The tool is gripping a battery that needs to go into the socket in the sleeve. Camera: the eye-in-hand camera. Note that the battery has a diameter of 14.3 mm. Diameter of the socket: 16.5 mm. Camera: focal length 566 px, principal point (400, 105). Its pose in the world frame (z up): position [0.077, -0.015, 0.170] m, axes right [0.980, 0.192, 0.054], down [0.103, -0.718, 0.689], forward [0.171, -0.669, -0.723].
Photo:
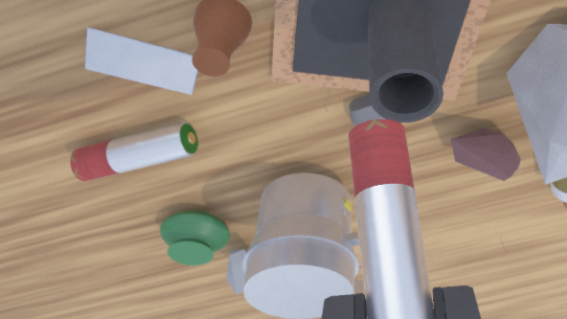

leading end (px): (376, 131)
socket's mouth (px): (406, 96)
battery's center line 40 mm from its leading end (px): (398, 294)
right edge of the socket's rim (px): (434, 95)
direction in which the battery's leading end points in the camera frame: [-0.14, -0.86, 0.49]
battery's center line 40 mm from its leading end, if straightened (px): (381, 275)
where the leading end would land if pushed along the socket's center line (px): (374, 71)
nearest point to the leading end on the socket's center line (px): (412, 157)
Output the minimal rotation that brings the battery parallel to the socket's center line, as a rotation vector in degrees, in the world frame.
[-15, -8, 0]
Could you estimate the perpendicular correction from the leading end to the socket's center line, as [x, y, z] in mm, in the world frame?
[11.0, -8.4, 0.0]
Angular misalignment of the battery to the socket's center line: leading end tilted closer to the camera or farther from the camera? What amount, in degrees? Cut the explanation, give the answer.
closer, 17°
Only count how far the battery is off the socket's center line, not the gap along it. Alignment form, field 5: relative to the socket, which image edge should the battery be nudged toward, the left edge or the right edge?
Right edge
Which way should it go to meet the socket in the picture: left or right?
Right
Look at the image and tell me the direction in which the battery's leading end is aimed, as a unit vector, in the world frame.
[-0.14, 0.26, -0.96]
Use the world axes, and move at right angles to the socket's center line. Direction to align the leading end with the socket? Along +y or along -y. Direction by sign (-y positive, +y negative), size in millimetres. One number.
8.4
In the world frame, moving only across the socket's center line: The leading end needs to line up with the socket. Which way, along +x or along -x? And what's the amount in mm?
+x, 11.0 mm
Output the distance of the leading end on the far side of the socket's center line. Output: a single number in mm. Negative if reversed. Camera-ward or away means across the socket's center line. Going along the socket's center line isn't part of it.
-10.7
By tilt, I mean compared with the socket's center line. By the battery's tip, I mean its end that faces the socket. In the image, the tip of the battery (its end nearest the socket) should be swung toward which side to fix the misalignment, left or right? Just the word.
right
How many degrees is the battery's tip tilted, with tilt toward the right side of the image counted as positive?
-4°
